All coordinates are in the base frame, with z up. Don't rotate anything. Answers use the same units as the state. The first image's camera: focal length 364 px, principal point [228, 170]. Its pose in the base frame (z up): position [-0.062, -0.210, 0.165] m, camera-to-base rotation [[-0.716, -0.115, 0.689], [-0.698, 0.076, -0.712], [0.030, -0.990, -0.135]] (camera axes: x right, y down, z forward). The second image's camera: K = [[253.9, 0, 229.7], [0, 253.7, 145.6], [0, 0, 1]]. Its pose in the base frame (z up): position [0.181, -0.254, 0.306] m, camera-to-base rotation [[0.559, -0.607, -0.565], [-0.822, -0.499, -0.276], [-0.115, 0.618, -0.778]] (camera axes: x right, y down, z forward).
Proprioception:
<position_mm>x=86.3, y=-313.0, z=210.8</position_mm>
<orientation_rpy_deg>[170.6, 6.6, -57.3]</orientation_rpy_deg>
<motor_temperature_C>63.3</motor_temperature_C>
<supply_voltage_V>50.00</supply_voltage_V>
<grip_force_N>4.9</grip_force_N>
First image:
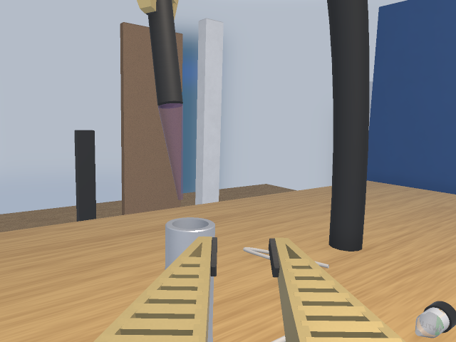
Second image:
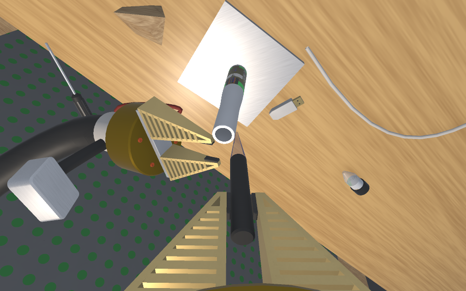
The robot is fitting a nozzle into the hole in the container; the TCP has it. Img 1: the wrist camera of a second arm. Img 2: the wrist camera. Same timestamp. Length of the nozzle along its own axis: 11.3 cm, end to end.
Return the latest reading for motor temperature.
63.3 C
